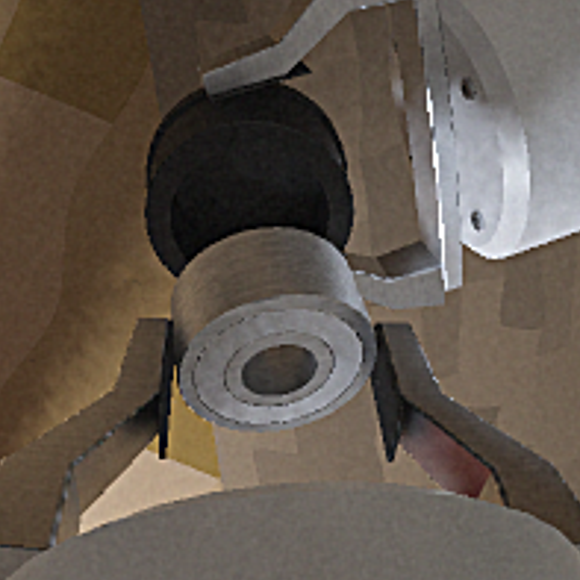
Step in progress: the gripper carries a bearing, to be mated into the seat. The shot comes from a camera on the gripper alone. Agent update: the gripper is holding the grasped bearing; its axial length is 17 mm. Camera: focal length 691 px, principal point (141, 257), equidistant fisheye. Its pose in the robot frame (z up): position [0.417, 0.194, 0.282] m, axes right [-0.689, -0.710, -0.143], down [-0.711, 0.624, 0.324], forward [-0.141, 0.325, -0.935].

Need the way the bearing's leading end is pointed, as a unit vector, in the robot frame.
[0.36, -0.11, -0.92]
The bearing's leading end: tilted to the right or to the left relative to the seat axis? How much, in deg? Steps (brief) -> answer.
Leading end at (262, 302)
10 mm back along its center line: (272, 340)
If it were straight, that would be at (265, 336)
The difference has a component of 6.5 px to the right
At about 5.64 px/mm, that's 6.5 / 5.64 = 1.2 mm
Its tail end leans asin(1.2 / 10) = 7° that way, so its leading end points to the left
Answer: Left, 7 degrees
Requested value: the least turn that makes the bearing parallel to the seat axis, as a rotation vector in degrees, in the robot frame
[-1, 9, -2]
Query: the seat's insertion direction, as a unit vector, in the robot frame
[0.21, -0.14, -0.97]
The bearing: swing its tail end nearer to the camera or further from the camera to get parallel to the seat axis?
Nearer
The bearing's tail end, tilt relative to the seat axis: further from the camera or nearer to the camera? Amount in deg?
Further, 6 degrees
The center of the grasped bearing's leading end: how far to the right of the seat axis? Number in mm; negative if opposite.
1.3
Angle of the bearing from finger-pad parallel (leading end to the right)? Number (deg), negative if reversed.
-7
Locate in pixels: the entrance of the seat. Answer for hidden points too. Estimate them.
(250, 220)
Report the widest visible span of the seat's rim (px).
159 px
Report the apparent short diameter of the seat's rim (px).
137 px
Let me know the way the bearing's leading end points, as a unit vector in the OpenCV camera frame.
[-0.04, -0.63, 0.78]
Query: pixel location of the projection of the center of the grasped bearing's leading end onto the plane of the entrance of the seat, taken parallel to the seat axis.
(256, 226)
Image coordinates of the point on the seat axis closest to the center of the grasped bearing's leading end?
(255, 295)
